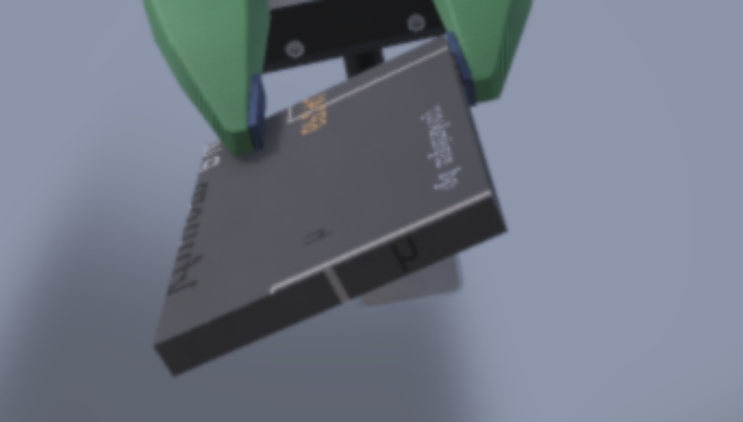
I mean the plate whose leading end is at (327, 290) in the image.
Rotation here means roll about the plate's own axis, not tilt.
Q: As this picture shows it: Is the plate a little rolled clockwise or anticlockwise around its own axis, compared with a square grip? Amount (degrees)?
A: Anticlockwise, 14°

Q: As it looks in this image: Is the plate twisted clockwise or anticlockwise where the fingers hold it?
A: Anticlockwise
